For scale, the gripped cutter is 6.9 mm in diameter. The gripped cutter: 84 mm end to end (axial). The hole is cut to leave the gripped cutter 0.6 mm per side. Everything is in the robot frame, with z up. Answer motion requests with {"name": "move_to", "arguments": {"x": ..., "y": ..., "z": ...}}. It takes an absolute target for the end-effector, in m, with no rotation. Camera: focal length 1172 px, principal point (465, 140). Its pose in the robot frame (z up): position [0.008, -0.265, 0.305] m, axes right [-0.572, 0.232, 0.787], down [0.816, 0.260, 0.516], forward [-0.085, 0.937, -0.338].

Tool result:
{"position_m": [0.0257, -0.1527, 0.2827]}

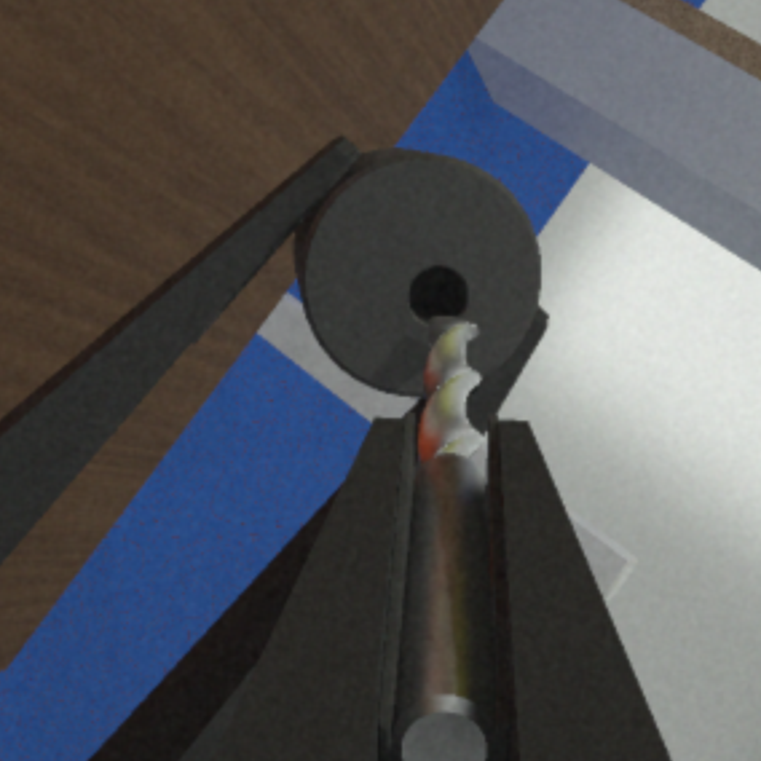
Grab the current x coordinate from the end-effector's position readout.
0.0257

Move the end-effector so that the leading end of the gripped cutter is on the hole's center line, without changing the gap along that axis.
{"name": "move_to", "arguments": {"x": 0.0235, "y": -0.1544, "z": 0.2795}}
